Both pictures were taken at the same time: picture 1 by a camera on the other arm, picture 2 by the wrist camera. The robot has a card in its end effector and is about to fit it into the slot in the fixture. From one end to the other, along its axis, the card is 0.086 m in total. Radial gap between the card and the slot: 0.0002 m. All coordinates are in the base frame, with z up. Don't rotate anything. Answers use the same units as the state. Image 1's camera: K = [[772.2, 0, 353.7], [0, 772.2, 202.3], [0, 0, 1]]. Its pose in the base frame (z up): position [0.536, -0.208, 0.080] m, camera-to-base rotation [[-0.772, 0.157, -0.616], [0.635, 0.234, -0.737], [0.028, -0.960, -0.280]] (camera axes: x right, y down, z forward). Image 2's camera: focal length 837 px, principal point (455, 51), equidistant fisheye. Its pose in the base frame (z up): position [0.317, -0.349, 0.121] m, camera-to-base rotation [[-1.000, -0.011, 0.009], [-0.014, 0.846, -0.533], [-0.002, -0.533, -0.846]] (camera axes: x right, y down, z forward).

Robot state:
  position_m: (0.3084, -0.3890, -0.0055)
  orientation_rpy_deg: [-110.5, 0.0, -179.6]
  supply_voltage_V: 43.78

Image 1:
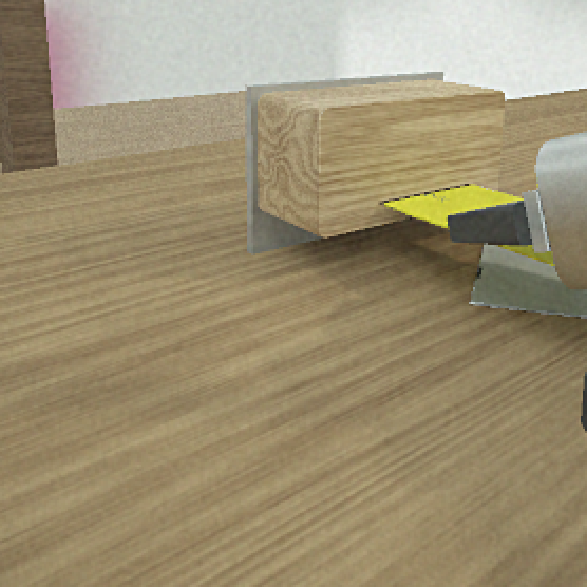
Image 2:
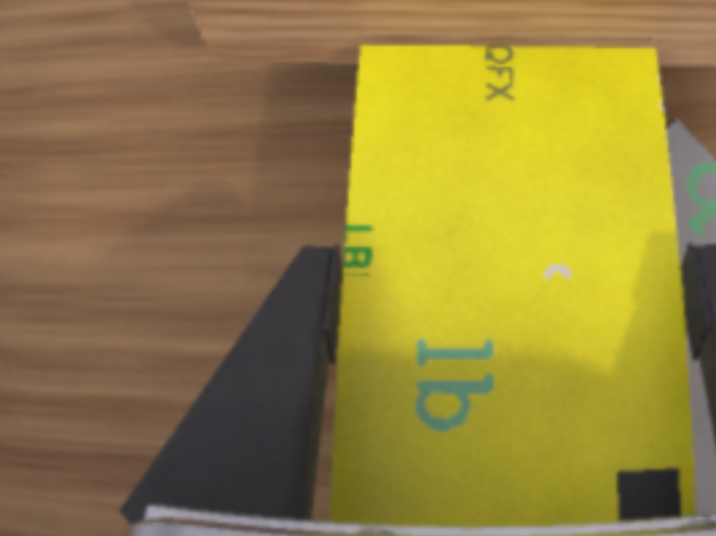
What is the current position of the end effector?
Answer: (0.3084, -0.3890, -0.0055)
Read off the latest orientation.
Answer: [-110.5, 0.0, -179.6]
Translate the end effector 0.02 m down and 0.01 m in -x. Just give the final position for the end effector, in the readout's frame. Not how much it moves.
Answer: (0.2984, -0.3890, -0.0255)
